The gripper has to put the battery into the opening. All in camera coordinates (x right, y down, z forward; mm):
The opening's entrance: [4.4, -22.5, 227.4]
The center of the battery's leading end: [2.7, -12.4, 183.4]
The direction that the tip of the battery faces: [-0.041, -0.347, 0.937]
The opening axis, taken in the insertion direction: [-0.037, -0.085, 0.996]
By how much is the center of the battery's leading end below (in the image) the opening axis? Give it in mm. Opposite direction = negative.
6.3
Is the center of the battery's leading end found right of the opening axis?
no
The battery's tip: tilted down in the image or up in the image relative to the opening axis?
up
